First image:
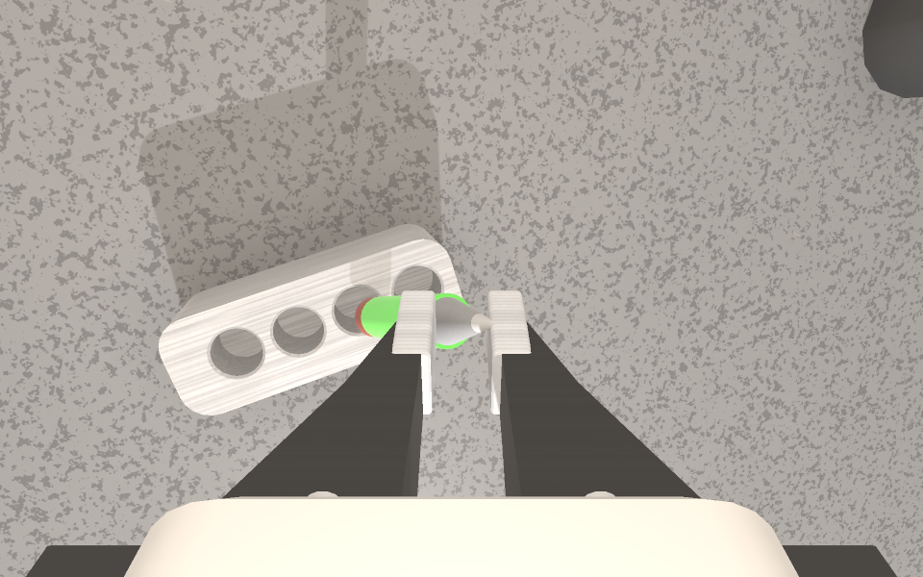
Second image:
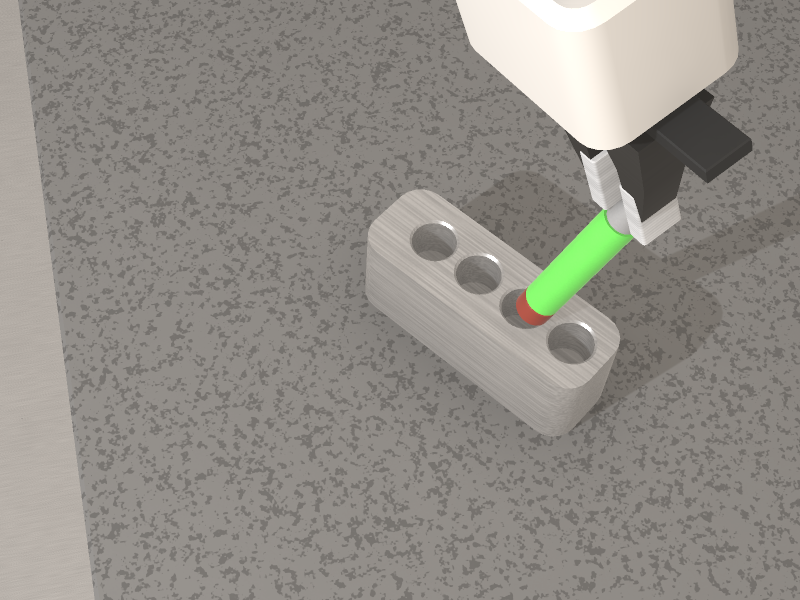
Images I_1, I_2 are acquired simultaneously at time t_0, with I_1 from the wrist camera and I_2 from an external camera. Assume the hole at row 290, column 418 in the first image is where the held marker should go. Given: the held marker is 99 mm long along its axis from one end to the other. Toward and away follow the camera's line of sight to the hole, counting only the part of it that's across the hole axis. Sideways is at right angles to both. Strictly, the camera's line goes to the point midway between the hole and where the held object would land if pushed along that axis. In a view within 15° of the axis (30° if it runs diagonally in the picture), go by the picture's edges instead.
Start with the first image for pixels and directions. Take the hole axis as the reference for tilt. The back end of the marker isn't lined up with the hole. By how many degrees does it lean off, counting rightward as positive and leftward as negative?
+16°

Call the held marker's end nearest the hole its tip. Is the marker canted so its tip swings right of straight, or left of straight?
Left

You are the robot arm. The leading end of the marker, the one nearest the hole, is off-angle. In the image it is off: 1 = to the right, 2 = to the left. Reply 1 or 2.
2

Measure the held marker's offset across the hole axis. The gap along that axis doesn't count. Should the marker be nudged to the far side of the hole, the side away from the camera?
No

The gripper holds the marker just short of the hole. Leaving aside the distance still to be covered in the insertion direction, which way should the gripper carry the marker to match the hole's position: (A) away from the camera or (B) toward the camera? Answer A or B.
B

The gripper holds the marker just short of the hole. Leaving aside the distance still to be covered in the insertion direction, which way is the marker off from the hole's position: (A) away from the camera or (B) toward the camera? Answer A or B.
A

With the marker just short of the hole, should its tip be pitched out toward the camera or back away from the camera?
Out toward the camera

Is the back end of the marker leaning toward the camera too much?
Yes

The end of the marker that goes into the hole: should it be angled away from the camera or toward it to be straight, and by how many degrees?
Toward the camera, 10°

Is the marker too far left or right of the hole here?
left

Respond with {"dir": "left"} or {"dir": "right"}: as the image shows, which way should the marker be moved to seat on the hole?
{"dir": "right"}

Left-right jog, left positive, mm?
-19.4 mm
